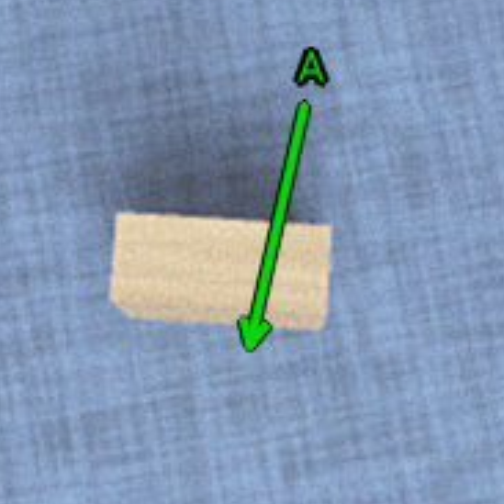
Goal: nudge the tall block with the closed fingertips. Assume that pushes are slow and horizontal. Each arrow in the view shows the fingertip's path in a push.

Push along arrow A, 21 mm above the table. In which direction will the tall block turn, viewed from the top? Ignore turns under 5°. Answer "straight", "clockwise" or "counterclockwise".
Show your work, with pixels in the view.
The push goes from (304, 105) to (249, 344).
In the view, it goes mostly down.
The center of mass is at (225, 275). Projected to the push's height, it's at (226, 280).
The push's line passes right of the center of mass.
Pushing down, right of the center of mass, turns it clockwise.
Answer: clockwise
